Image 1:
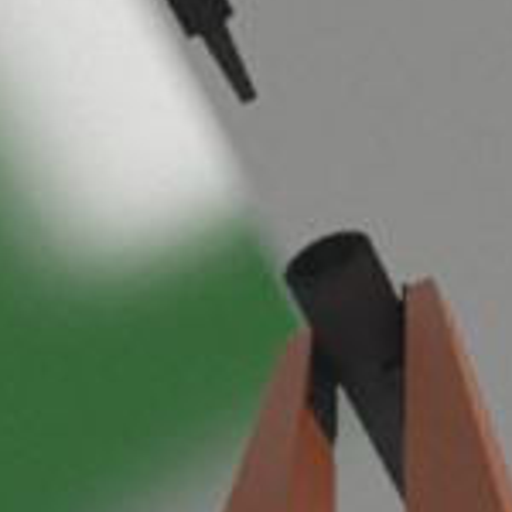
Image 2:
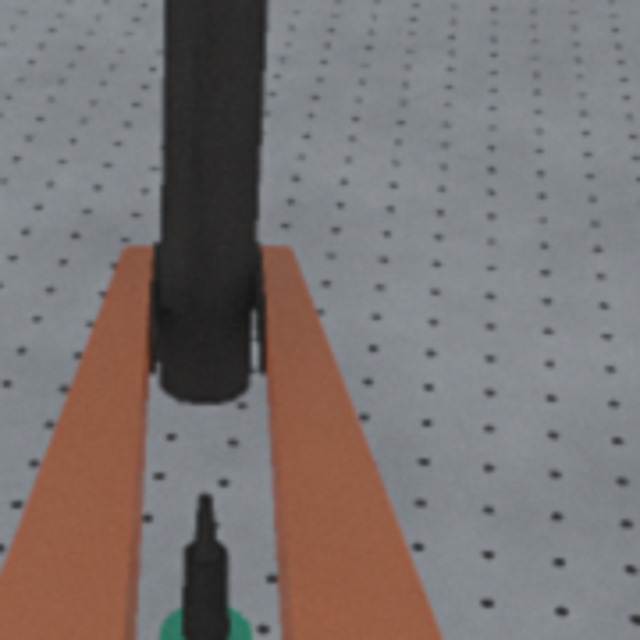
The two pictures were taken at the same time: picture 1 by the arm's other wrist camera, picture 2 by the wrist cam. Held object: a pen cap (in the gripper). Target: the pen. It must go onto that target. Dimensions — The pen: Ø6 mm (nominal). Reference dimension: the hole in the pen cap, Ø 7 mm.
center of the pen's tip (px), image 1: [249, 99]
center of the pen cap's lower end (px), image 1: [325, 256]
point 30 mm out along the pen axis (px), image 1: [374, 339]
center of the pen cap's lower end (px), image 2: [204, 383]
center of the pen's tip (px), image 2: [205, 497]
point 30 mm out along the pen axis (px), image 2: [203, 276]
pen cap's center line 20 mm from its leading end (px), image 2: [209, 213]
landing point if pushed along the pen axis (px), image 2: [205, 511]
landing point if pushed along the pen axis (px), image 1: [247, 107]
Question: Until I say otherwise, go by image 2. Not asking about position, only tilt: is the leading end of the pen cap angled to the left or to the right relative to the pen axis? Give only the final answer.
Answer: left
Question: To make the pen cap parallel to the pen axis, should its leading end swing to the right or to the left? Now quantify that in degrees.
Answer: right, 1.9°
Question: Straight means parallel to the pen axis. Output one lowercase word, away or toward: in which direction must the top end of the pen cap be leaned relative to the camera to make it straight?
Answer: toward
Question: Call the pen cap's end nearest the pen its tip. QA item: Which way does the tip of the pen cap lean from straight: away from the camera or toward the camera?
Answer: The tip leans 5.9° toward the camera.
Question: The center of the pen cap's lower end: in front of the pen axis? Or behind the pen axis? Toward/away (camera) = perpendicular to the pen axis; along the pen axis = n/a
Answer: in front
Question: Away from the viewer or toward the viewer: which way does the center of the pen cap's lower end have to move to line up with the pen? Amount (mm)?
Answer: away, 2.4 mm
